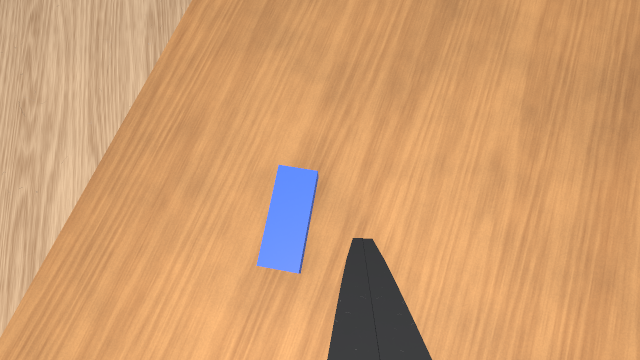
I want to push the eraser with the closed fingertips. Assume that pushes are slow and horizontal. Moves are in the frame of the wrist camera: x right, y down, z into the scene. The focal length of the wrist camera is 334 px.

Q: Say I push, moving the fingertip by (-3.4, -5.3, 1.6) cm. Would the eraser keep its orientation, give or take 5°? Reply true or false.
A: false
